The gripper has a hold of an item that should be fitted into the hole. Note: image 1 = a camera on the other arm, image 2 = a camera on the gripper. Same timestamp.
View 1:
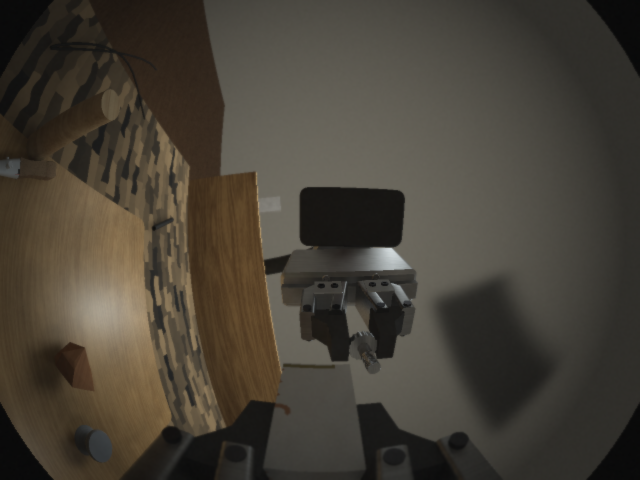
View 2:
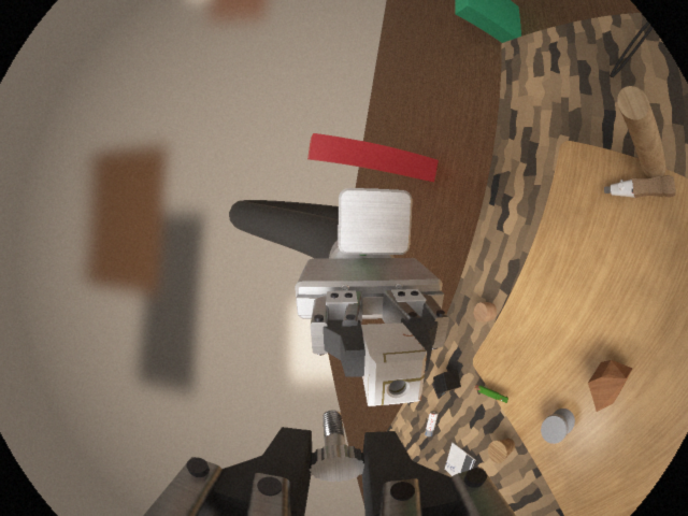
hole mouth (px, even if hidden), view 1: [315, 386]
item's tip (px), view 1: [374, 368]
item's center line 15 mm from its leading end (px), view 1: [364, 350]
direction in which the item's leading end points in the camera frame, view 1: [0.09, 0.08, -0.99]
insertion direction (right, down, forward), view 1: [0.00, 0.21, -0.98]
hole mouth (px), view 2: [398, 388]
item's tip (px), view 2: [332, 415]
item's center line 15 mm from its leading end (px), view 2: [335, 452]
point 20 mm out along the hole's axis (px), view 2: [412, 423]
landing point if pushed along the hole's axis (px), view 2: [332, 397]
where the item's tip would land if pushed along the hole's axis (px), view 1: [379, 387]
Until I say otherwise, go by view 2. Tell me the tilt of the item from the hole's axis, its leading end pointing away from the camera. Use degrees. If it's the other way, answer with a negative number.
-8.3
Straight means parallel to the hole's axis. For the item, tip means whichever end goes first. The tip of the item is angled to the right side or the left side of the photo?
It is angled to the left side.
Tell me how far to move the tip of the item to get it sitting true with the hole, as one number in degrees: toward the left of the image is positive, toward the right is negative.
-3.7°
